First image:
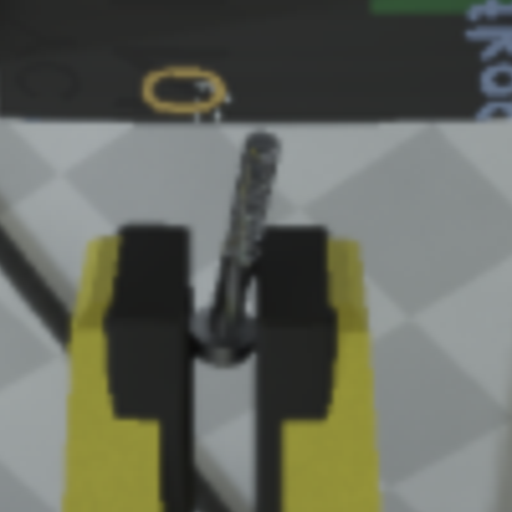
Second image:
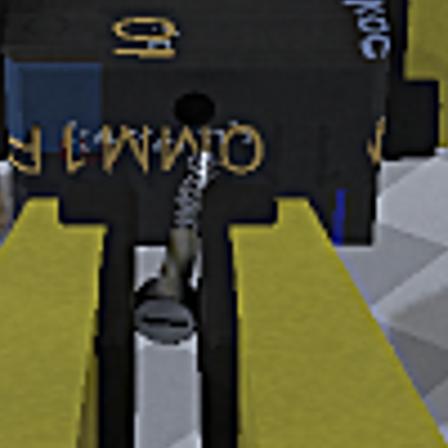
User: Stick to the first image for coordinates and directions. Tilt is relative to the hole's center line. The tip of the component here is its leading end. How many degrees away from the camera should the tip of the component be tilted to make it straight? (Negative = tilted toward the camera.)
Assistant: -2°
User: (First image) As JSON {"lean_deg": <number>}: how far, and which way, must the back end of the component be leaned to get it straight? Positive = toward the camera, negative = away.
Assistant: {"lean_deg": -2}
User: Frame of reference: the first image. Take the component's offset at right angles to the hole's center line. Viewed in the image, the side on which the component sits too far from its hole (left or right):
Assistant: Right
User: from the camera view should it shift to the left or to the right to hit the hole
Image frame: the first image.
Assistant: to the left
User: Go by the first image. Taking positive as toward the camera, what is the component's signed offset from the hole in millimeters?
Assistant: -1.2 mm
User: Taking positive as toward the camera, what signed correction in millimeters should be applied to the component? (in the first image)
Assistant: +1.2 mm
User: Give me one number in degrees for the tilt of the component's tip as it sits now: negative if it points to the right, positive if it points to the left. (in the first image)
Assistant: -9°
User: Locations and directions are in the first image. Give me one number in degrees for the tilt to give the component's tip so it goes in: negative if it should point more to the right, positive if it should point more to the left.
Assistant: +9°
